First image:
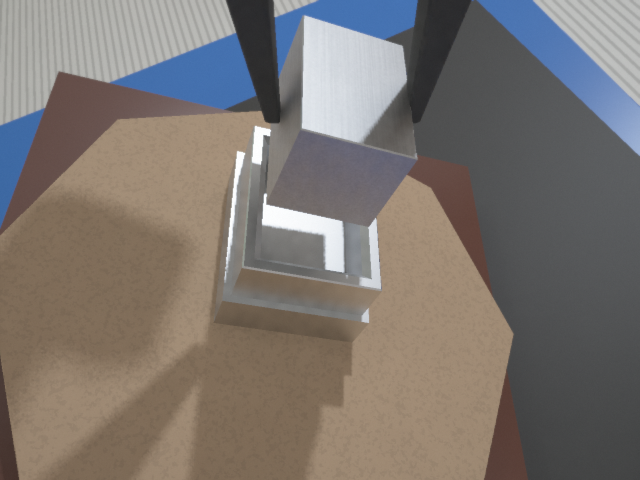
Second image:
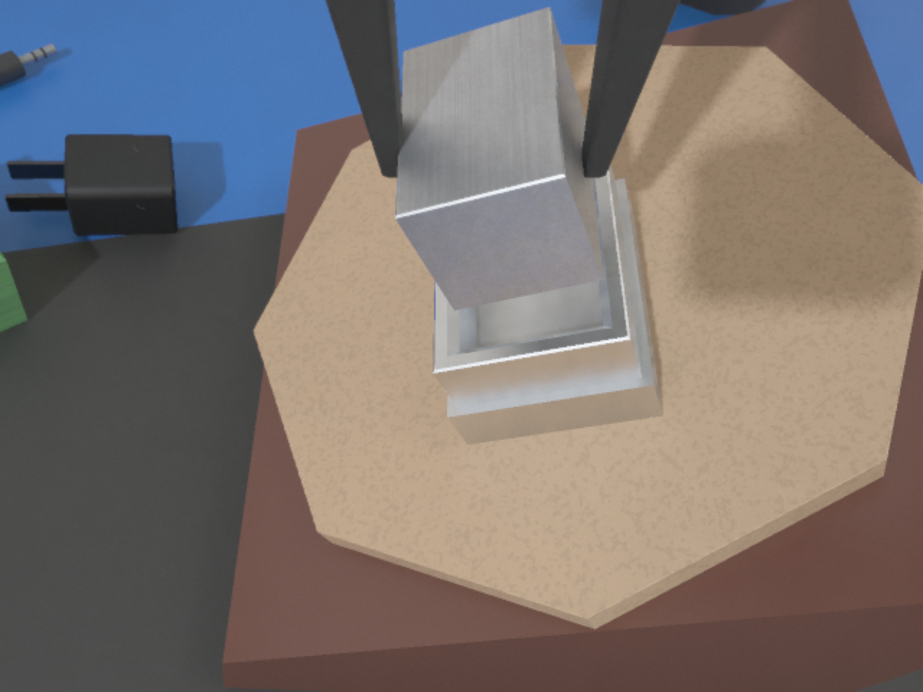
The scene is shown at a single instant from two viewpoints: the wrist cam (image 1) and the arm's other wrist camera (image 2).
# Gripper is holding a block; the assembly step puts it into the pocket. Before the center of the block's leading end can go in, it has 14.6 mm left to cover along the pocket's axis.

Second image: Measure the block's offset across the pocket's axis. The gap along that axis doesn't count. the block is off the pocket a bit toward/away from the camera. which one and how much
toward, 4 mm
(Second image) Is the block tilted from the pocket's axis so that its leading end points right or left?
Right
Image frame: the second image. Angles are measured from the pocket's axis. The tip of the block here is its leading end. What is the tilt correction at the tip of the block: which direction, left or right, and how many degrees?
Left, 2°
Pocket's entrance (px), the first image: (314, 203)
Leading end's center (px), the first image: (318, 158)
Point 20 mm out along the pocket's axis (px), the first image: (339, 156)
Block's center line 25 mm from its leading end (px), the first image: (355, 87)
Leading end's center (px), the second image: (522, 211)
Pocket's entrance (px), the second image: (522, 250)
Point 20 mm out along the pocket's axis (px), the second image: (494, 184)
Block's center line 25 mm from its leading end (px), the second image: (478, 113)
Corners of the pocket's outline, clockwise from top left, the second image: (456, 191), (584, 162), (601, 320), (456, 346)
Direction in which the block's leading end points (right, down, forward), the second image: [0.34, 0.51, 0.79]
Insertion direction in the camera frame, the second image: [0.31, 0.51, 0.80]
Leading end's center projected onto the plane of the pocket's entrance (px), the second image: (541, 258)
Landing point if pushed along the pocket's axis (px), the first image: (301, 192)
